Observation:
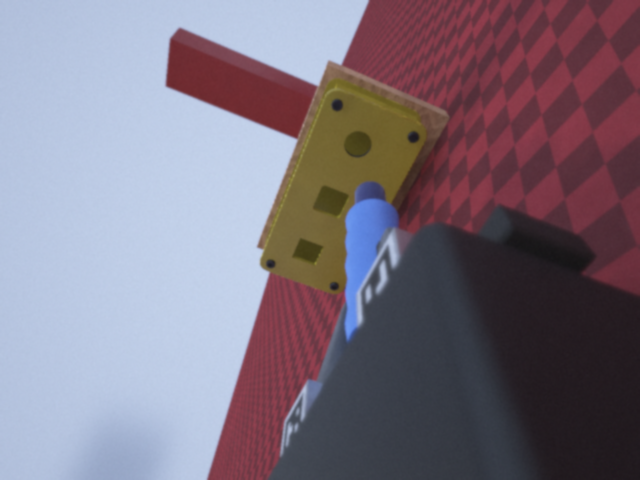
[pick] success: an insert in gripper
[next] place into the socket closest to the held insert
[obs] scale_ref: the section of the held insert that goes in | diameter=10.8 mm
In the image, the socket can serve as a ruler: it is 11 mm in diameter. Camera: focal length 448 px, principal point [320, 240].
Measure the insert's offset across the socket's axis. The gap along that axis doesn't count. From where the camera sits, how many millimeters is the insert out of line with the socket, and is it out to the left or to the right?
3.0 mm, to the right

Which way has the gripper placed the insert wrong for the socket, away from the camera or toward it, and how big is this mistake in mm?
Away from the camera, 8.6 mm.

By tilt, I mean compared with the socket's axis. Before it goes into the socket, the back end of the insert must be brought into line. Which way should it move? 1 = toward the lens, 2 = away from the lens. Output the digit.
1
